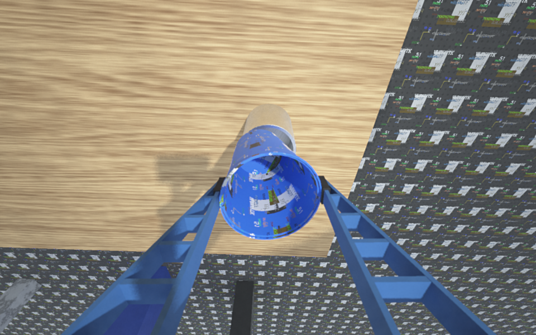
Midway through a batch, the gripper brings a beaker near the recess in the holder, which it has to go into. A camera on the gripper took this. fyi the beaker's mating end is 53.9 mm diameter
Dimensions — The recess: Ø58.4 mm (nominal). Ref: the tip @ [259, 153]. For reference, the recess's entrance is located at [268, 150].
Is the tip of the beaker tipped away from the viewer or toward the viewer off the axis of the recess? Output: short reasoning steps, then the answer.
If it were straight, the beaker would be seen about 32° from end-on
It's seen about 22° from end-on
Its back end leans 32 - 22 = 10° toward the viewer, so its tip points away from the viewer
Answer: Away
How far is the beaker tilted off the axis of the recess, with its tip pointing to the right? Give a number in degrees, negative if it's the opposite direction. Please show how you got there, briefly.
Tip at [259, 153]
50 mm back along its center line: [264, 173]
If it were straight, that would be at [256, 181]
The difference has a component of 7.5 px to the right
At about 1.11 px/mm, that's 7.5 / 1.11 = 6.8 mm
Its back end leans asin(6.8 / 50) = 8° that way, so its tip points to the left
Answer: -8
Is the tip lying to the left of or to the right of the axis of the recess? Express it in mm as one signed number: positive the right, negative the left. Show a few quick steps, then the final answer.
Tip at [259, 153], recess at [268, 150]
Gap along the axis ≈ 11.8 mm
Pushed straight in, it lands at [259, 147]
Its miss has a component of 8.6 px to the left
Scale that way ≈ 0.86 px/mm
Offset = 8.6 / 0.86 = 10.0 mm
Answer: -10.0
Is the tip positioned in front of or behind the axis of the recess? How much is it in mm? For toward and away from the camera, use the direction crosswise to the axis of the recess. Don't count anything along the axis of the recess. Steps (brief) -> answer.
Tip at [259, 153], recess at [268, 150]
Gap along the axis ≈ 11.8 mm
Pushed straight in, it lands at [259, 147]
Its miss has a component of 2.4 px toward the viewer
Scale that way ≈ 0.75 px/mm
Offset = 2.4 / 0.75 = 3.2 mm
Answer: 3.2 mm in front
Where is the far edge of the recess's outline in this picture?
[266, 170]
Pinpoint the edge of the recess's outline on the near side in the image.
[269, 127]
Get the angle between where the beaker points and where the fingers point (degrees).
8
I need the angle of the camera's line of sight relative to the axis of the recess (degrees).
31
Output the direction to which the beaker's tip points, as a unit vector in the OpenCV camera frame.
[-0.13, -0.42, 0.90]
